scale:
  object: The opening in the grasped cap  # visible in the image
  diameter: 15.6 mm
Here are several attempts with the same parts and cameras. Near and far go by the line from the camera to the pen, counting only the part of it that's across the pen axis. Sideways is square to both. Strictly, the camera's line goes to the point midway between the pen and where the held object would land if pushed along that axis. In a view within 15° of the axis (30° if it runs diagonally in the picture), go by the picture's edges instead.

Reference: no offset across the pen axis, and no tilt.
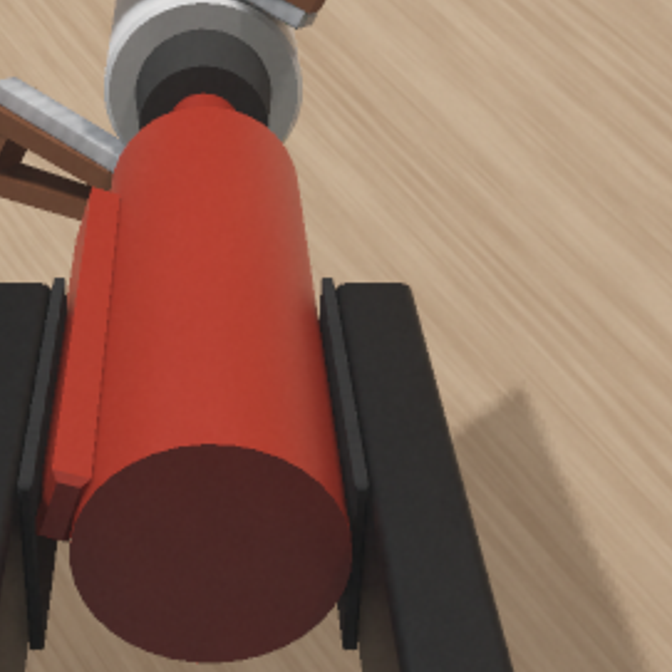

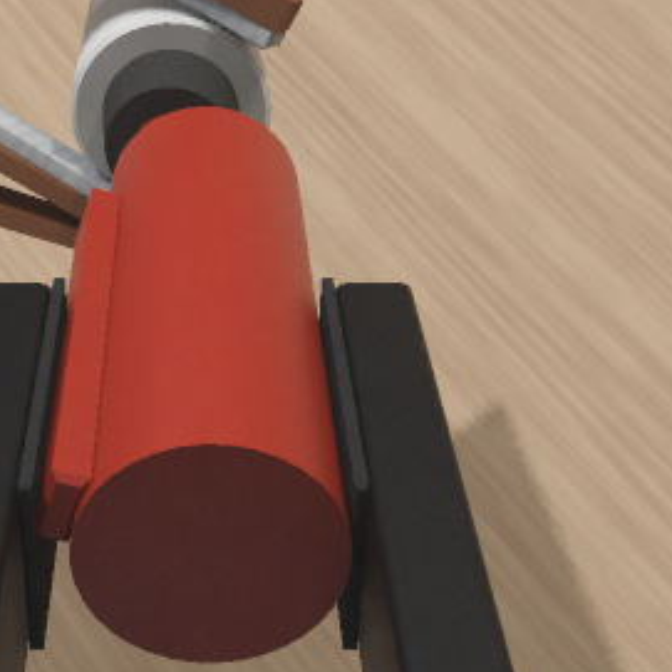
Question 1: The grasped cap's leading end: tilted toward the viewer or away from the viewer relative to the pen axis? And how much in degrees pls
0°
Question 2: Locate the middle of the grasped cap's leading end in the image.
[204, 192]
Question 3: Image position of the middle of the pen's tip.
[168, 173]
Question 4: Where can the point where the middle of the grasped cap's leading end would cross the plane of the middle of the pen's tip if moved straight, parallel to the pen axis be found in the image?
[204, 160]

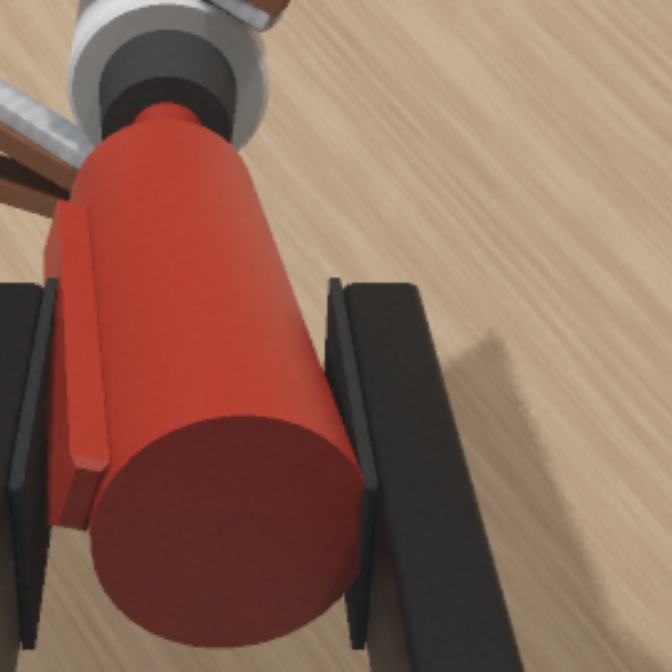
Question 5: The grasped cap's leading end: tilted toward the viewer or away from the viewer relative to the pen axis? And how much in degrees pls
away, 10°
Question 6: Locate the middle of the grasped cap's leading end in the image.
[162, 206]
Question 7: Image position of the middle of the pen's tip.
[165, 165]
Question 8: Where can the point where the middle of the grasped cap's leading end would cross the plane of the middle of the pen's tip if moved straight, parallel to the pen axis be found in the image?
[164, 164]

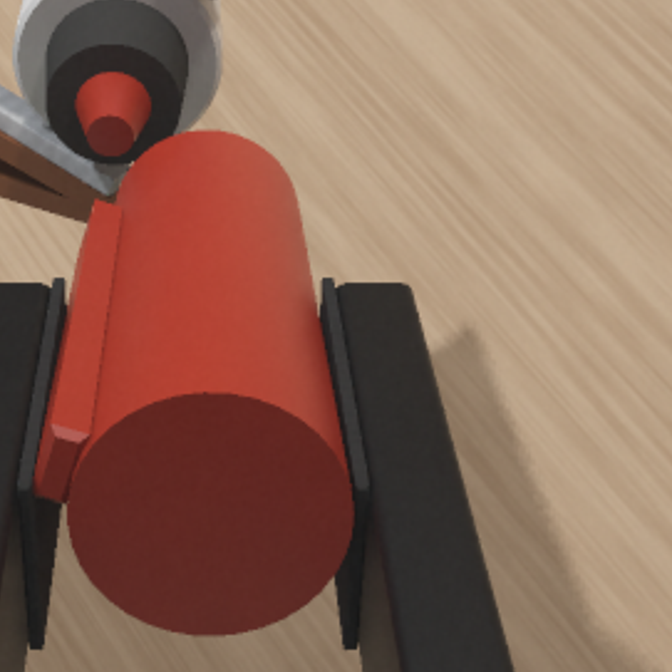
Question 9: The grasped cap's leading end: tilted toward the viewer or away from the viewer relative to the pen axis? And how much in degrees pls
away, 12°
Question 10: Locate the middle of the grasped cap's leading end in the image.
[206, 217]
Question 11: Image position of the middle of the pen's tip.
[110, 136]
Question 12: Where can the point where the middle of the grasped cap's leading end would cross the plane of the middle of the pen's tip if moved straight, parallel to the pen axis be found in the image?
[206, 193]

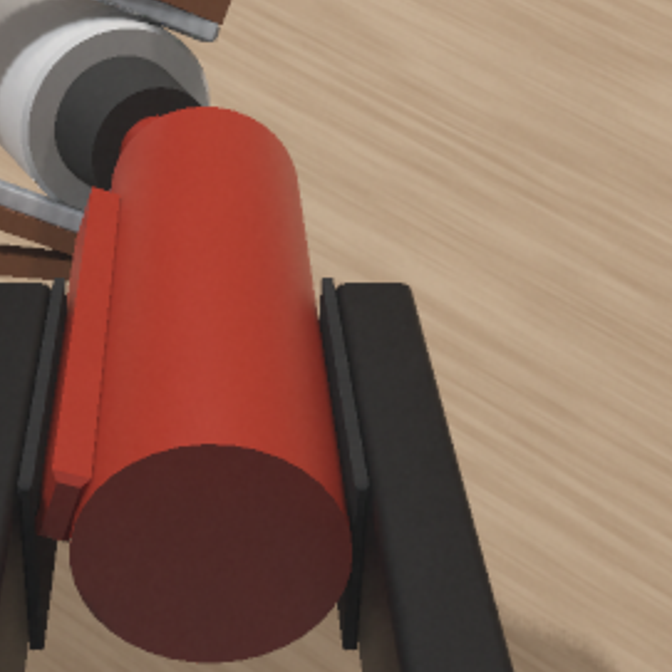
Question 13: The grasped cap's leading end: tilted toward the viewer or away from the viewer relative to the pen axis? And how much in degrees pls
away, 16°
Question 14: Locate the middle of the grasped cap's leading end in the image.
[204, 192]
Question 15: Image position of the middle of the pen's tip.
[177, 171]
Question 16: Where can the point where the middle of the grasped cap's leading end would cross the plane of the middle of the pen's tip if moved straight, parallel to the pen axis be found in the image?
[177, 170]

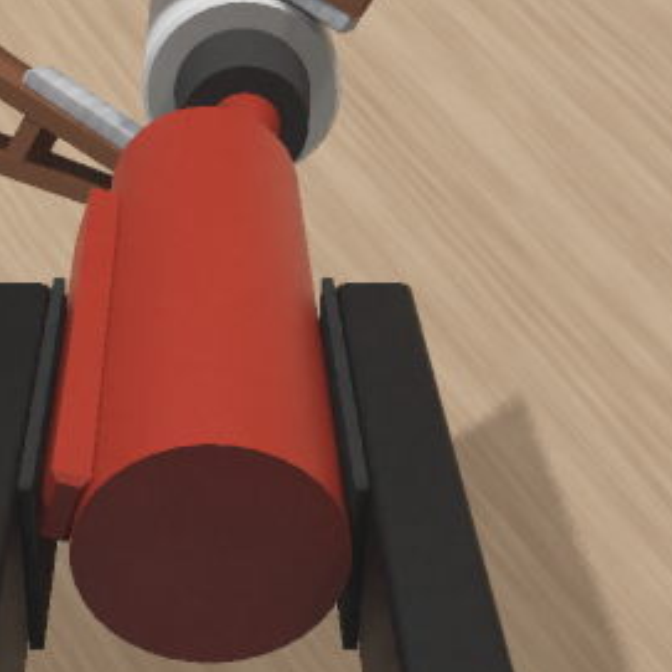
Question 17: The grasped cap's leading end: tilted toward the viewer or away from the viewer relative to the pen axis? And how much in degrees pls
0°
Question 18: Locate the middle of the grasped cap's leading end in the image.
[204, 192]
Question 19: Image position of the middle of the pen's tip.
[246, 151]
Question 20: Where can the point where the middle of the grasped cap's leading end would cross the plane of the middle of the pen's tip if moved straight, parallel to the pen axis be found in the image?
[204, 151]

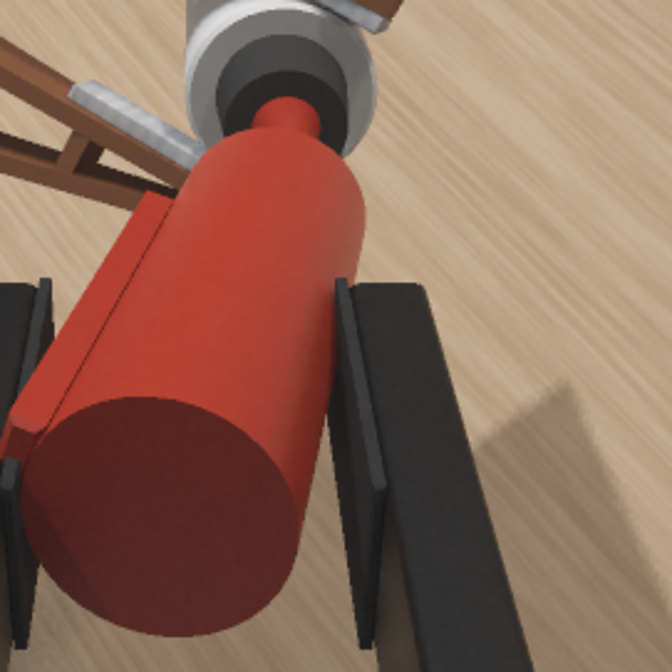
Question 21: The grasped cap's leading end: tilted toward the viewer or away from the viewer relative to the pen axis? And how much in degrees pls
away, 7°
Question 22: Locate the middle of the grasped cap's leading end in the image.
[273, 215]
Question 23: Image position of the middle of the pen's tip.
[289, 152]
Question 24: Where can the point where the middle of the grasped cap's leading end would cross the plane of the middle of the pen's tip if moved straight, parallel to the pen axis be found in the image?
[266, 152]

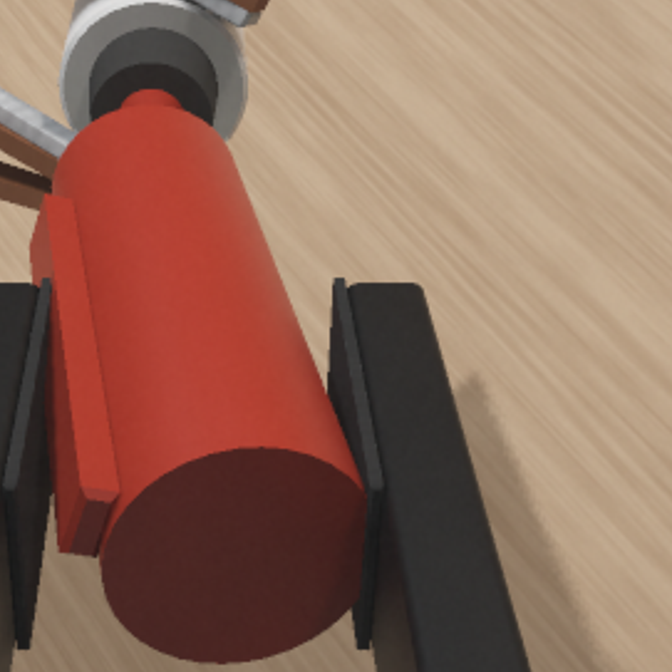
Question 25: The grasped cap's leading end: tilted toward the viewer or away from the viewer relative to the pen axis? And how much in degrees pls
0°
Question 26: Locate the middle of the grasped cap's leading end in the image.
[145, 190]
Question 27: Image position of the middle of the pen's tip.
[150, 143]
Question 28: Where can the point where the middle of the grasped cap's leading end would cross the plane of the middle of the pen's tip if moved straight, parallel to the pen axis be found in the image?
[150, 118]
